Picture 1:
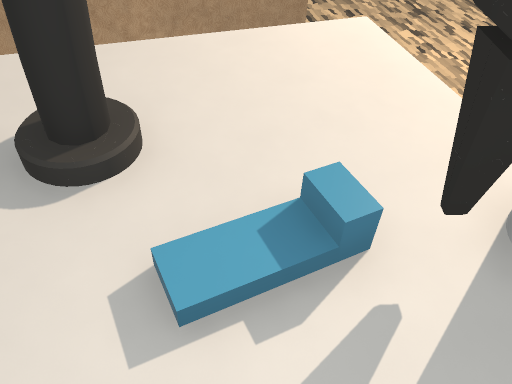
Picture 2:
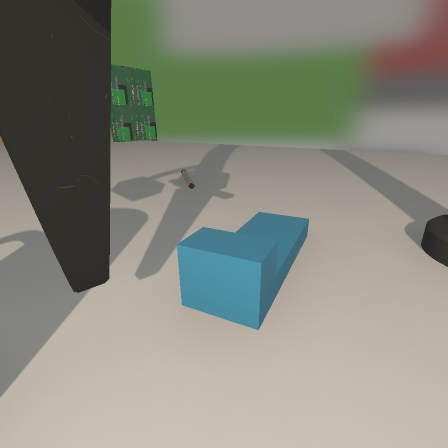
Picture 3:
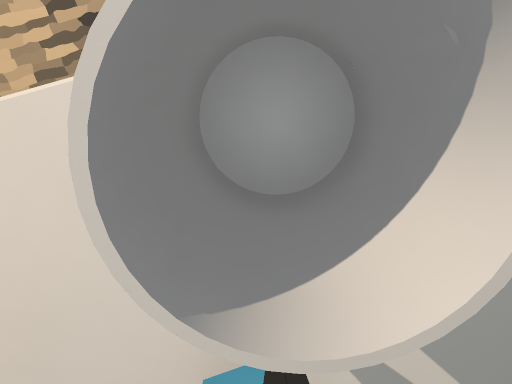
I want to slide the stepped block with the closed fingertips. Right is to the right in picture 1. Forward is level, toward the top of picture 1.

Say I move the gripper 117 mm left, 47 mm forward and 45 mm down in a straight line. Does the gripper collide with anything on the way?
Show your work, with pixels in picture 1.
Path of the gripper's tip: (452, 211) to (253, 202)
Height above the table: 33 mm to -12 mm
After 48 mm, a finger hits the stepped block at (366, 190).
Answer: Yes
